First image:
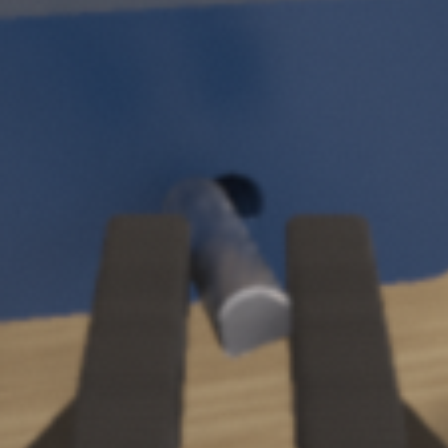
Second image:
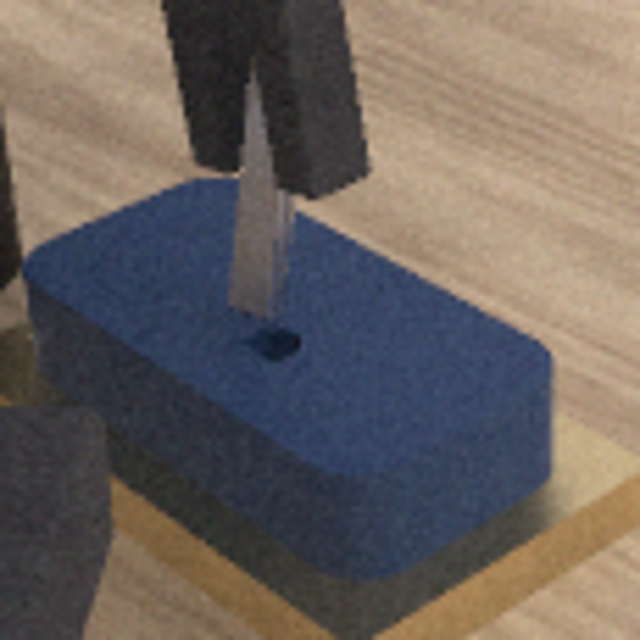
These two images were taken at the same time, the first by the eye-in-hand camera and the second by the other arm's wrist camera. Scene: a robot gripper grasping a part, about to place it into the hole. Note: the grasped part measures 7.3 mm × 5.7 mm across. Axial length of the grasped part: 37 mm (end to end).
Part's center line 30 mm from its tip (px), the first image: (242, 300)
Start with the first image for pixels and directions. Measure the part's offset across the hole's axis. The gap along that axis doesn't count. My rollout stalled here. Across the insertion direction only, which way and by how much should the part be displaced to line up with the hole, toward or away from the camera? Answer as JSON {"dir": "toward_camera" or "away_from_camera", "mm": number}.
{"dir": "away_from_camera", "mm": 2.8}
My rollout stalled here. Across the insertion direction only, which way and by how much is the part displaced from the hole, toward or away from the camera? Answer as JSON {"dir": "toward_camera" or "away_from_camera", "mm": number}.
{"dir": "toward_camera", "mm": 2.8}
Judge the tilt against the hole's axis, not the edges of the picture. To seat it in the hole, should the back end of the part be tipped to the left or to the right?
left
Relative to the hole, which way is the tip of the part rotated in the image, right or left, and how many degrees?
Left, 4 degrees
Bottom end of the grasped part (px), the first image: (193, 206)
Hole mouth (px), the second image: (269, 344)
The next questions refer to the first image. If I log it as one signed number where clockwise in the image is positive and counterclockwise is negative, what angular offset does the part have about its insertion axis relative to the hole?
-17°
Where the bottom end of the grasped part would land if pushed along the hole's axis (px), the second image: (257, 325)
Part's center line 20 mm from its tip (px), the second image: (270, 167)
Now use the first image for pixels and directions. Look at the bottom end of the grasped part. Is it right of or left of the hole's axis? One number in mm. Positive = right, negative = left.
-4.0
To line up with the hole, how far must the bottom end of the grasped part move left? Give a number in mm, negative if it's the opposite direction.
-4.0
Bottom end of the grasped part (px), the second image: (255, 309)
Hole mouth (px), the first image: (229, 205)
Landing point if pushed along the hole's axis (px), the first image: (190, 196)
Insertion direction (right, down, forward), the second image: [0.02, 0.87, 0.49]
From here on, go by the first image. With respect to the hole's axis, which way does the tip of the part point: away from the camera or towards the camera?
Away
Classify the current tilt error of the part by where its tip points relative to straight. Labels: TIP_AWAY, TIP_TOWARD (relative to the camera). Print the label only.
TIP_AWAY
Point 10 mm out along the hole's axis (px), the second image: (264, 278)
